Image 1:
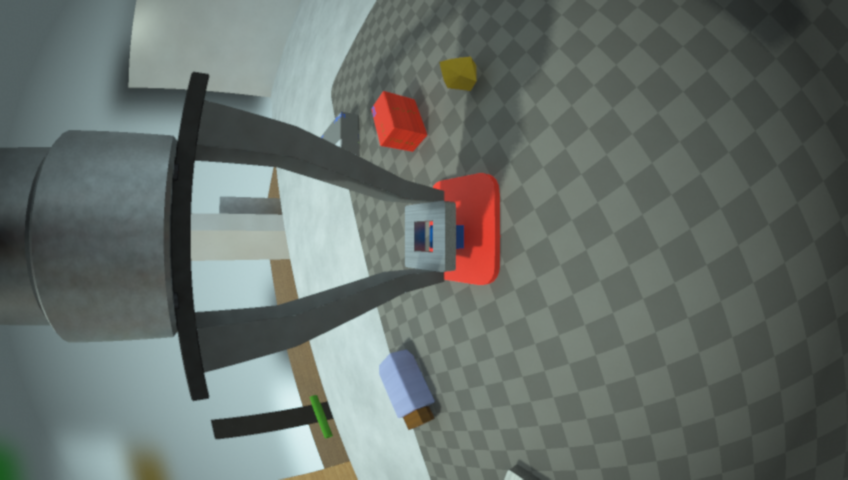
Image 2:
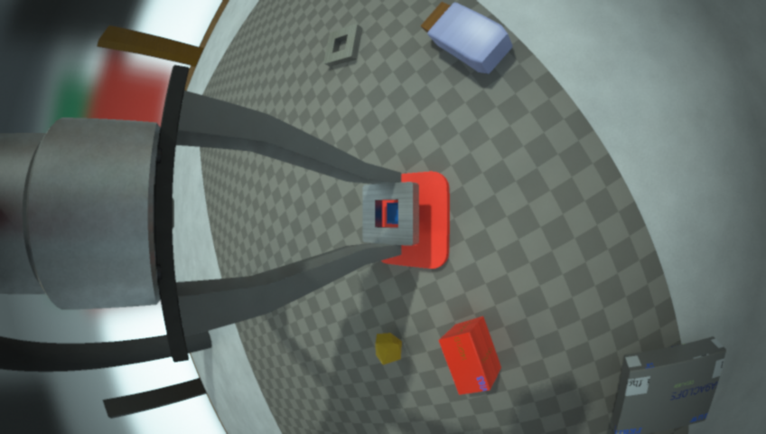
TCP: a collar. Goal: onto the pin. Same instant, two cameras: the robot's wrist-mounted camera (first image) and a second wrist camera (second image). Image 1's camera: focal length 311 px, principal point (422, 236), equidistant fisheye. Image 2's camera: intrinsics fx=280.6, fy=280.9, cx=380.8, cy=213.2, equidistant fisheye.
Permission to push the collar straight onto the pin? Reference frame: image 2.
Yes. It's lined up and straight, so push it straight on.

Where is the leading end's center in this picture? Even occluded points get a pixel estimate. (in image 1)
(434, 236)

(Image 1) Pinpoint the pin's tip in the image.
(434, 236)

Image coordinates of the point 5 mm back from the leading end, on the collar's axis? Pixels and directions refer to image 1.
(426, 236)

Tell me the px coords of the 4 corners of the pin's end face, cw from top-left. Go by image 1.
(429, 228), (440, 227), (440, 245), (429, 245)

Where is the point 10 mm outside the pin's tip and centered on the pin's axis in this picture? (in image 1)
(418, 236)

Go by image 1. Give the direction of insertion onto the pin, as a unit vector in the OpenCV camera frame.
[0.80, 0.00, 0.60]

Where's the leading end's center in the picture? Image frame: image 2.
(393, 213)

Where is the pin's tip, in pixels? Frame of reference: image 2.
(393, 213)

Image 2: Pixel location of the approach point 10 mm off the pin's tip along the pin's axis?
(383, 213)

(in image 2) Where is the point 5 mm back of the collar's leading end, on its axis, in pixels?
(388, 213)

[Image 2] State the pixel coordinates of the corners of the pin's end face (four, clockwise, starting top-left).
(387, 205), (400, 205), (400, 221), (387, 221)

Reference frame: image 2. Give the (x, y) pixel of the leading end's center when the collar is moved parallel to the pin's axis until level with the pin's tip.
(393, 213)

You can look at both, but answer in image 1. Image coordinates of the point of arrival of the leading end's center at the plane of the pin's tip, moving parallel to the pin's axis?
(434, 236)

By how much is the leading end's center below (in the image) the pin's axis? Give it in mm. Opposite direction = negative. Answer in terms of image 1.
-0.3

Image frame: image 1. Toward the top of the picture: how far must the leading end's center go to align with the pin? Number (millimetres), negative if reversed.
-0.3
